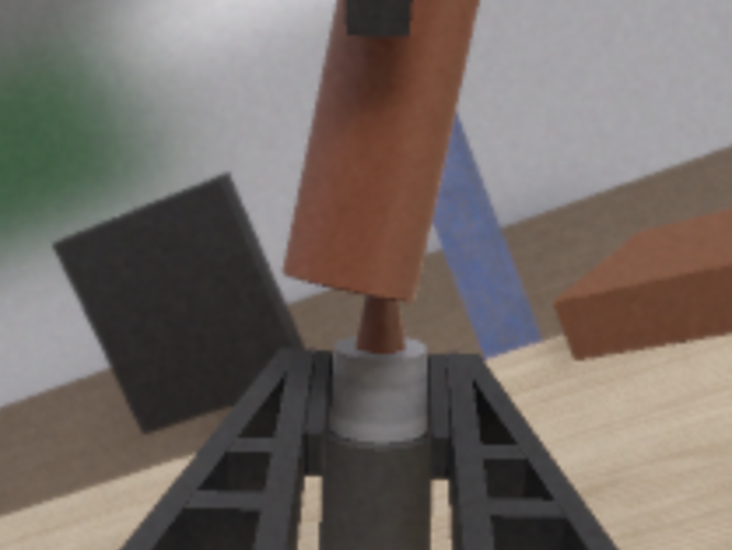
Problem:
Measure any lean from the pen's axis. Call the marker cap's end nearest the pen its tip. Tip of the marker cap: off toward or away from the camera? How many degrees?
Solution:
Toward, 10°
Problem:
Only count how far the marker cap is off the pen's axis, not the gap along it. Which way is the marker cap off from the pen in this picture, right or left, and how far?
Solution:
Left, 4.2 mm
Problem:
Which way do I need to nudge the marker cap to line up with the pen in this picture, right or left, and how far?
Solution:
Right, 4.2 mm
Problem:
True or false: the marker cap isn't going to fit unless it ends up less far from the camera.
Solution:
False
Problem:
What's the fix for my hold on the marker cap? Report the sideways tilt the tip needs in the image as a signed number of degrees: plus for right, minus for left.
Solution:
11°
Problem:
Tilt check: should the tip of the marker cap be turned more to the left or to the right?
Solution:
right
